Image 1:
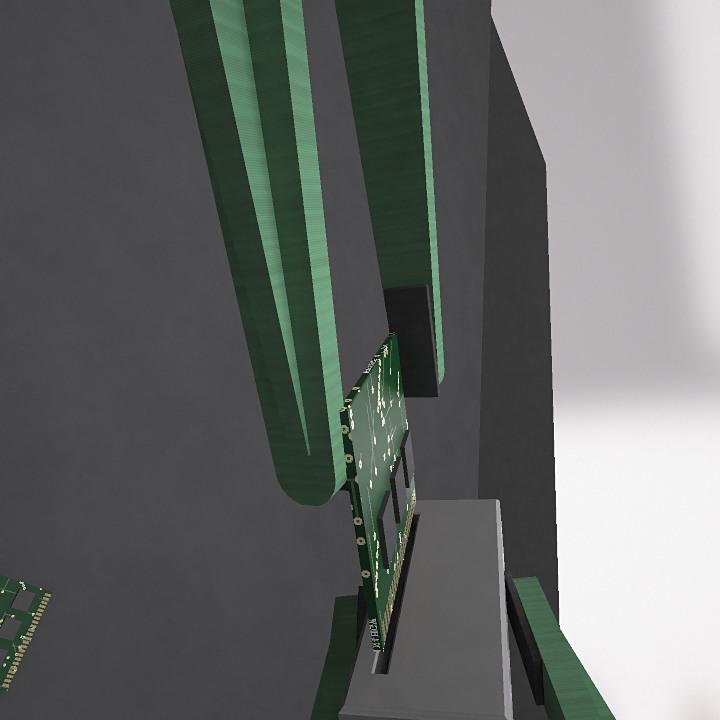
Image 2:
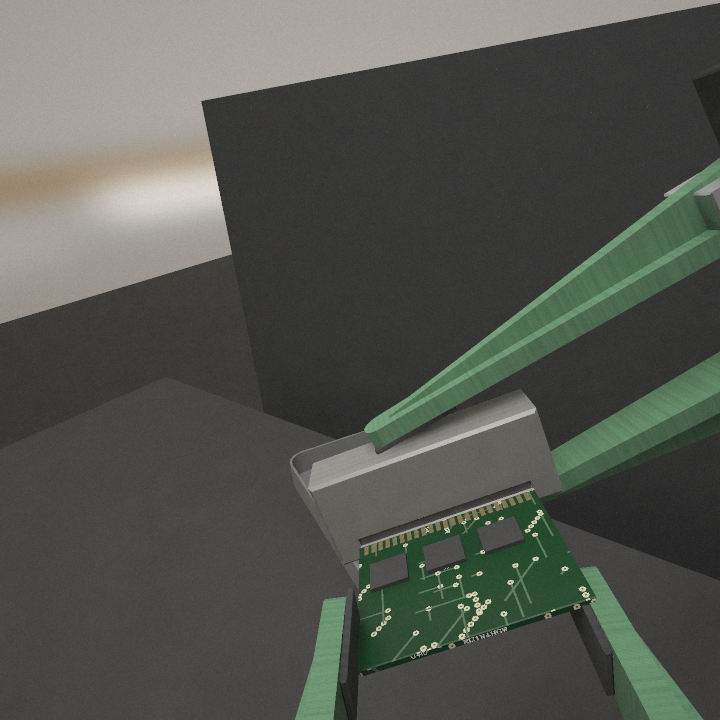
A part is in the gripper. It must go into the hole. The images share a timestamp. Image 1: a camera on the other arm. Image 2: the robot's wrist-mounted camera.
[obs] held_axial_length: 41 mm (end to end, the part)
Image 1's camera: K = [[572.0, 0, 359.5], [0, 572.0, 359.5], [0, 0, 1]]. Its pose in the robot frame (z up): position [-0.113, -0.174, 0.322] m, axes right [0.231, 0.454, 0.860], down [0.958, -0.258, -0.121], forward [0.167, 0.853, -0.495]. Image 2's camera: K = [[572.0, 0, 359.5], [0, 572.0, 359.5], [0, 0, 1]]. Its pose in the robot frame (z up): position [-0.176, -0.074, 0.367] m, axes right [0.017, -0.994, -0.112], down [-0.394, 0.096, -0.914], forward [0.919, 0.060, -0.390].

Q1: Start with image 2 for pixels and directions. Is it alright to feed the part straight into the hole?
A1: Yes. It's lined up and straight, so slide it straight in.

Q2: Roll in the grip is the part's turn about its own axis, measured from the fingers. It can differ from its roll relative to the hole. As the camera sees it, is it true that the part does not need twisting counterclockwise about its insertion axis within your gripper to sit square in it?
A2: Yes

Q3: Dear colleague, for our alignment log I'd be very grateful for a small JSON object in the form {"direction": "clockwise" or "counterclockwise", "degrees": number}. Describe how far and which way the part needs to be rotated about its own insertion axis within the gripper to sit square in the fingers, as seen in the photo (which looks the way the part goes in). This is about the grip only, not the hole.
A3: {"direction": "clockwise", "degrees": 12}
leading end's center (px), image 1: (399, 561)
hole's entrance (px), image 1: (400, 576)
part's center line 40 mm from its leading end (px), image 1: (373, 369)
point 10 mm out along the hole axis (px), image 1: (394, 532)
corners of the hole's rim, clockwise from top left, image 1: (410, 513), (418, 513), (386, 672), (373, 671)
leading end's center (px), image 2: (446, 521)
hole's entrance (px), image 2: (444, 514)
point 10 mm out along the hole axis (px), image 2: (449, 535)
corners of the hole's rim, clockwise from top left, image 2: (358, 540), (530, 481), (532, 488), (361, 546)
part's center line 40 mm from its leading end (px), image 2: (474, 633)
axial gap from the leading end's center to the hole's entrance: 4 mm
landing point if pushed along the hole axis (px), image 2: (444, 514)
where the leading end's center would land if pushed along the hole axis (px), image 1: (401, 576)

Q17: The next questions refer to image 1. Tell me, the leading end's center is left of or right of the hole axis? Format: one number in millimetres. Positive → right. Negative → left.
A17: 0
